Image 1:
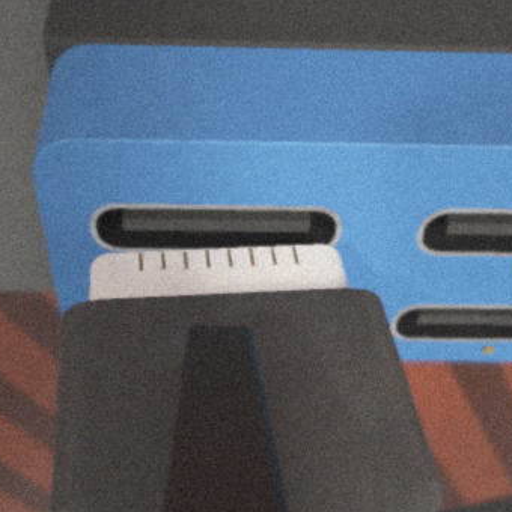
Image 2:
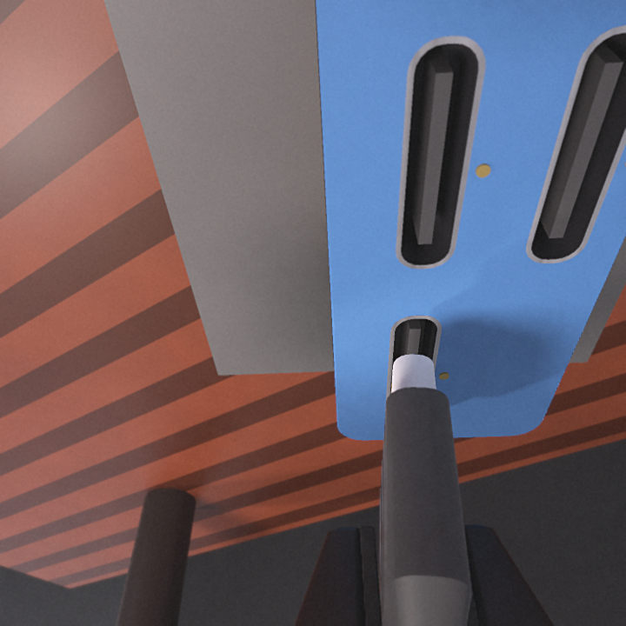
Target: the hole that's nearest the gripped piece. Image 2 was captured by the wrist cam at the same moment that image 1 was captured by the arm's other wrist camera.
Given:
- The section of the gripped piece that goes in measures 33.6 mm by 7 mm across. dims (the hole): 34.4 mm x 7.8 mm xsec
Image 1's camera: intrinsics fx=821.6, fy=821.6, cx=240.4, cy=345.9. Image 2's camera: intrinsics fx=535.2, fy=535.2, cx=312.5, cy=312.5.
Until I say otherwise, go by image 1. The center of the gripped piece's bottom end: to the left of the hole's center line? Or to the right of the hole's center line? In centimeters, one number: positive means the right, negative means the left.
0.00
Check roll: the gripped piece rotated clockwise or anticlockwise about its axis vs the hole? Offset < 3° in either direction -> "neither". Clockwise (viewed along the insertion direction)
neither
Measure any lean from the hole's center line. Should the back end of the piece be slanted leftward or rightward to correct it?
It should be slanted leftward.
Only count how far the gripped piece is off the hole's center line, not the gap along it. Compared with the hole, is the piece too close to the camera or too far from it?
Too close
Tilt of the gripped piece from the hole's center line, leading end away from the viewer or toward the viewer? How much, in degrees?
Away, 5°
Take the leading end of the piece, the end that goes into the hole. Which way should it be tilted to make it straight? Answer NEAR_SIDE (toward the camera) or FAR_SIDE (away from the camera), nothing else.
NEAR_SIDE
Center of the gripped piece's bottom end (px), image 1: (216, 267)
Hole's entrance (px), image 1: (216, 229)
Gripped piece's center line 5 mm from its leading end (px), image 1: (220, 293)
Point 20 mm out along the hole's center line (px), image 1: (217, 338)
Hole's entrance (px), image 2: (410, 376)
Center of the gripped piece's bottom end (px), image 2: (408, 414)
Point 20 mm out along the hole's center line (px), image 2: (424, 466)
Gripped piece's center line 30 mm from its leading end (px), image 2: (415, 574)
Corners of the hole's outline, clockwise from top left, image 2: (395, 319), (439, 317), (422, 421), (387, 422)
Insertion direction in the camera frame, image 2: [0.00, -0.72, 0.70]
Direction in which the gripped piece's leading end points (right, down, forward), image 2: [0.10, -0.66, 0.75]
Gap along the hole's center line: 0.91 cm
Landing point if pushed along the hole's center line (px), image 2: (402, 376)
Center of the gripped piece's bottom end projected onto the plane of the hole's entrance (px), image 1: (216, 221)
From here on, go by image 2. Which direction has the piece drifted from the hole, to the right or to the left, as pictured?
It has drifted to the left.
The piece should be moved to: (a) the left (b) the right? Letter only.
b
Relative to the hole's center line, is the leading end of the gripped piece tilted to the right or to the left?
Right
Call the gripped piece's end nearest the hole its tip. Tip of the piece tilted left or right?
Right
